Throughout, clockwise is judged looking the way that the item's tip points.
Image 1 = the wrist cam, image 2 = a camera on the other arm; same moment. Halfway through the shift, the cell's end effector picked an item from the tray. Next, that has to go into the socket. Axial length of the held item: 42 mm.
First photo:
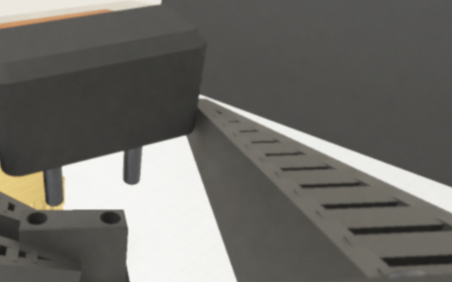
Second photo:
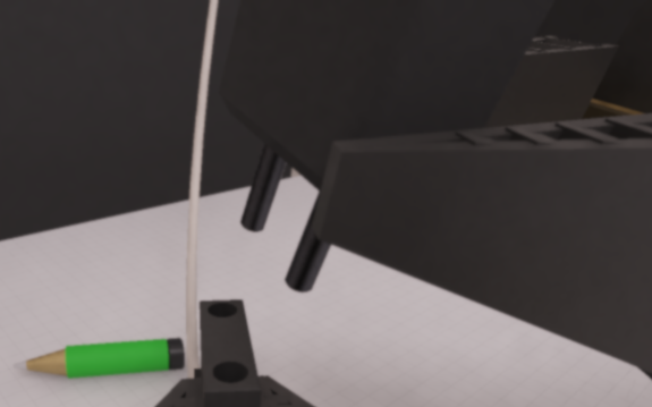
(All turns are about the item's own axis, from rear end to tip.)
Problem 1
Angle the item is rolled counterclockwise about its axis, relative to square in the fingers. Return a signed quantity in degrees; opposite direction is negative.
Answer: 15.9

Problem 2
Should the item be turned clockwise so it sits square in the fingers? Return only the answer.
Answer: yes
